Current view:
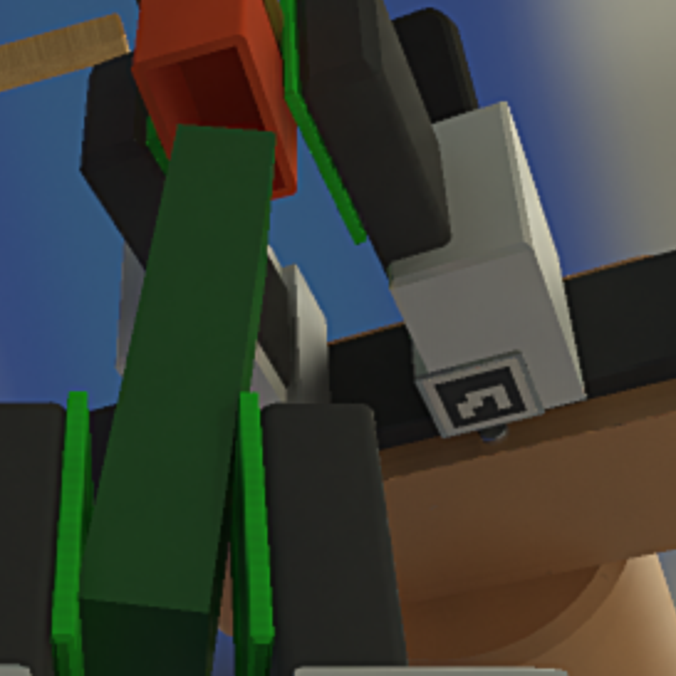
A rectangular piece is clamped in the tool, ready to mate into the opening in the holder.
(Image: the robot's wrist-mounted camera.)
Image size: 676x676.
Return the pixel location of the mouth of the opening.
[217, 131]

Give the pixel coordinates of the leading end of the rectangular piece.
[223, 201]

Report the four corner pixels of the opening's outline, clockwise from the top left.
[143, 71], [236, 45], [286, 187], [200, 209]

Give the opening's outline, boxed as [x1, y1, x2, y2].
[143, 45, 286, 209]

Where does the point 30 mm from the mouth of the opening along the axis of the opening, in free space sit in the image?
[208, 282]

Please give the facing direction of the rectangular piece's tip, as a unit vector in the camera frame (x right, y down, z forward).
[0.14, -0.75, 0.64]

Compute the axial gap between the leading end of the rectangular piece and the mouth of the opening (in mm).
12.2

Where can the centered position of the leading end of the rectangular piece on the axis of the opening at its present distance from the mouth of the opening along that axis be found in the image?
[213, 188]

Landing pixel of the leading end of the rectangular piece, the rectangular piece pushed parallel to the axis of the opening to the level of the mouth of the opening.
[226, 144]

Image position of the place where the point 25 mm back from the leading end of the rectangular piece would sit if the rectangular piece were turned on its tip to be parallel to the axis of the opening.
[217, 337]

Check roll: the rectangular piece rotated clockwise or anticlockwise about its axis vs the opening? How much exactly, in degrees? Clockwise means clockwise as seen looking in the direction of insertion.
19.7° clockwise

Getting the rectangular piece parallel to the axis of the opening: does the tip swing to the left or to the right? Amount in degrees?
4.5° left

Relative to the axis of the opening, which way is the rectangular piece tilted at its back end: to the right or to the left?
left

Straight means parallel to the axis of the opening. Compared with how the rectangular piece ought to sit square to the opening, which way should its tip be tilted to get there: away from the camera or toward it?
Away from the camera

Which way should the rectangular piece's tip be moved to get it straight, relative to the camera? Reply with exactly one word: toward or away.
away

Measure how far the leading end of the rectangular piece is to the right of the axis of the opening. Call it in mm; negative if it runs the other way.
+1.3

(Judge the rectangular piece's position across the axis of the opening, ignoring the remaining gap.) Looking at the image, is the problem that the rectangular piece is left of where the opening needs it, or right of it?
It's right of it.

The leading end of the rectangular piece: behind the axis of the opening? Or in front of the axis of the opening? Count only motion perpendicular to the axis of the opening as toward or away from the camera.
behind

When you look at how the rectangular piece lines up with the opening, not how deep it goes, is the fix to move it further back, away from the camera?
No

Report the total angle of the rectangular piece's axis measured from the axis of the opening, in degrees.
4.7
